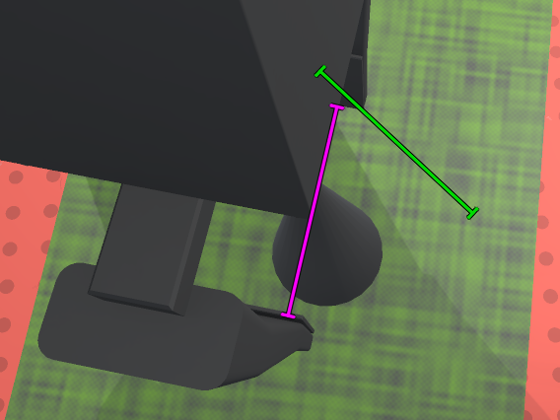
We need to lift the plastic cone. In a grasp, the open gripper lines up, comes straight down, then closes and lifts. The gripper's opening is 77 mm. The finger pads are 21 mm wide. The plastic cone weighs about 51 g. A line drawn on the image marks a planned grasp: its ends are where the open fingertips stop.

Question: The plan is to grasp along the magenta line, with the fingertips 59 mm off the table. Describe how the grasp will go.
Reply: It's held firmly, and lifts cleanly.
